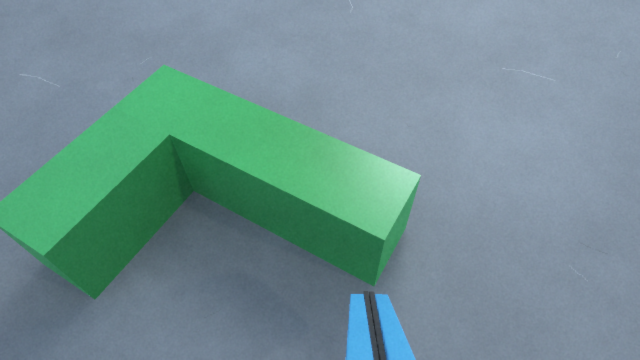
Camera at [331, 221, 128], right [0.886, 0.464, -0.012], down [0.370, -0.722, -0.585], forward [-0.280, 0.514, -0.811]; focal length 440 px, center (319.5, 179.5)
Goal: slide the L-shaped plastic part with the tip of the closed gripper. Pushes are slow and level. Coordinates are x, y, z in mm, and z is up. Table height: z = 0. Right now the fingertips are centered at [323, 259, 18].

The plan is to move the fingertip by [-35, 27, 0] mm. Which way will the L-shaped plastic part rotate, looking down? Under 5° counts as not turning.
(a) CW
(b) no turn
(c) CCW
c

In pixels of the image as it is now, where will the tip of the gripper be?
[298, 188]

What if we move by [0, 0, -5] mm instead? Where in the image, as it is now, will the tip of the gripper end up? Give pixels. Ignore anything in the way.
[366, 323]
